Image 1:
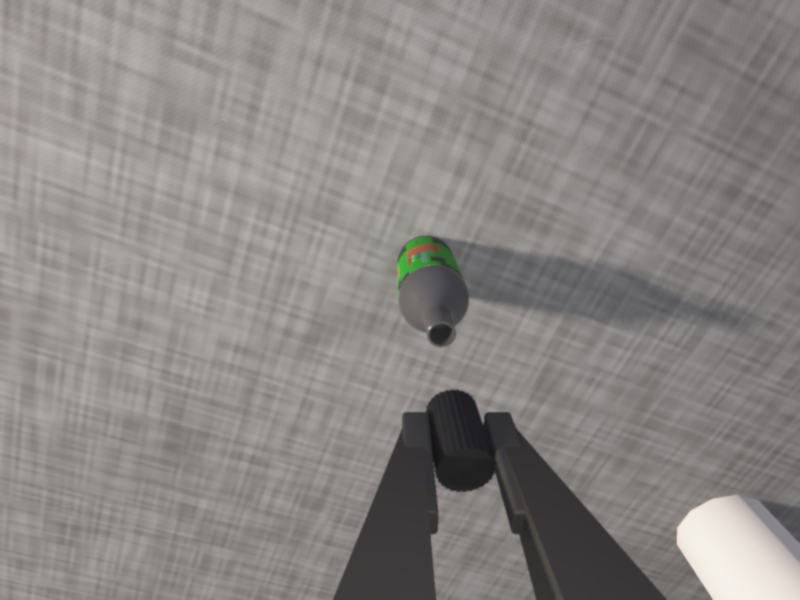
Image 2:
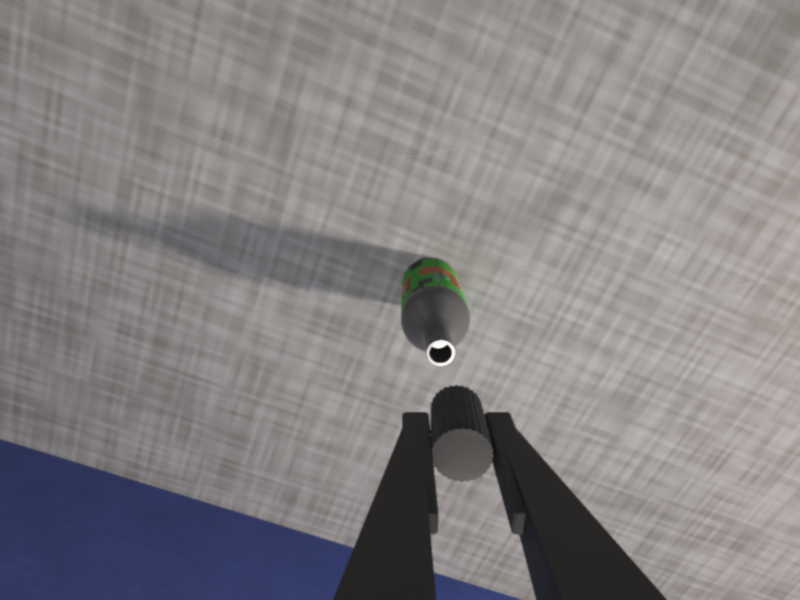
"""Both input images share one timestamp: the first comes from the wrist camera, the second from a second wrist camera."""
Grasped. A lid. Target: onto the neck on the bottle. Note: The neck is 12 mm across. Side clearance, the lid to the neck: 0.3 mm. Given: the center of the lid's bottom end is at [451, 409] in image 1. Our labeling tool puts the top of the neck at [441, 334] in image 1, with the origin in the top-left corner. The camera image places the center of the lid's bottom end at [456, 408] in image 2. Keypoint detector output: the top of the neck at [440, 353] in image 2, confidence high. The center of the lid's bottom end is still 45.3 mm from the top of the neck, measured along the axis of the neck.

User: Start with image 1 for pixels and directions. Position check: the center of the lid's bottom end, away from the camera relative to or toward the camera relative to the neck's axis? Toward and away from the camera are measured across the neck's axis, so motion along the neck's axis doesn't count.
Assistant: Away
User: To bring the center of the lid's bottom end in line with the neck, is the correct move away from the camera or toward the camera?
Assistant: Toward
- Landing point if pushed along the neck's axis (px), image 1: [437, 341]
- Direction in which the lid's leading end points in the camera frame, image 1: [-0.06, -0.45, 0.89]
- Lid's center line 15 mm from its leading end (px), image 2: [459, 435]
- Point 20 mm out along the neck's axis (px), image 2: [444, 377]
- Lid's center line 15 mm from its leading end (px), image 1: [459, 445]
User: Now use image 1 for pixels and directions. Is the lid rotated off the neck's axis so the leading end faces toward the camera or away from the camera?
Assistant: Toward
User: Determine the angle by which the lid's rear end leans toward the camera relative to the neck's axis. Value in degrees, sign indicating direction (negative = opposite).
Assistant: -4
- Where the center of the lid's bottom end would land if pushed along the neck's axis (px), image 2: [444, 346]
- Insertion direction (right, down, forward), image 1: [-0.02, -0.39, 0.92]
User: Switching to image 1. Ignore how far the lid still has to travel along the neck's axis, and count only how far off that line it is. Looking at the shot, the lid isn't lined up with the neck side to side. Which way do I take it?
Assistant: Right
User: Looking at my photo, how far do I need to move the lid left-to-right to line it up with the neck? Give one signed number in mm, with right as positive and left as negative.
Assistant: +2.2 mm
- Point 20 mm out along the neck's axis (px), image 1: [447, 359]
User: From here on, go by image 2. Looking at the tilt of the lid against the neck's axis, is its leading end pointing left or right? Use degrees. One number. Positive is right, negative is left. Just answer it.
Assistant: 2
